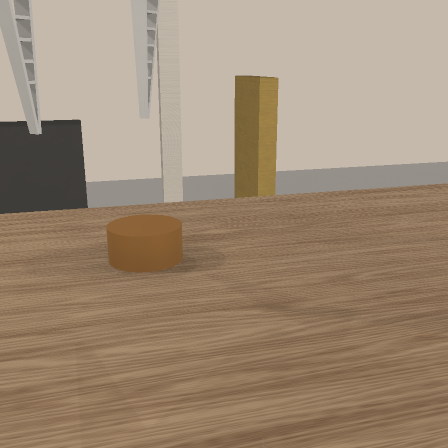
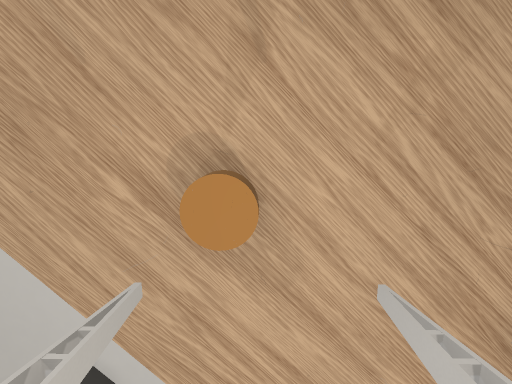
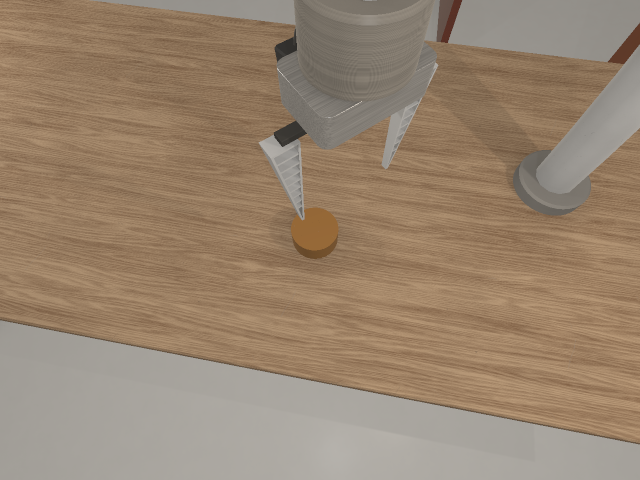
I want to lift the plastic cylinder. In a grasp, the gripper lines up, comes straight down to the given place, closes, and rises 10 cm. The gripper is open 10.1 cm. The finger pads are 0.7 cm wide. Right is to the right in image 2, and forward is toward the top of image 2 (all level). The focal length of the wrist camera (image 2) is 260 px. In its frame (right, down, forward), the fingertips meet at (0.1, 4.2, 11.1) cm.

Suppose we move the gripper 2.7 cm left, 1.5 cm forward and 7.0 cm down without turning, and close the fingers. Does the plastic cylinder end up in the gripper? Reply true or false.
false

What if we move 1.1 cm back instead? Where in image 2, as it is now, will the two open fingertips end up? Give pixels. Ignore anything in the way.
(144, 312) and (375, 315)

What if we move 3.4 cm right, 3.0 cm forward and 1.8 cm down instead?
(224, 211) and (439, 212)

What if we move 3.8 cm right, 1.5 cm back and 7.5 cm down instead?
(241, 252) and (381, 253)

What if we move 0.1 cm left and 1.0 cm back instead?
(141, 310) and (373, 312)

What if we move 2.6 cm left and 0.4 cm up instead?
(75, 295) and (319, 297)

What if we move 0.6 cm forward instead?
(141, 277) and (378, 279)
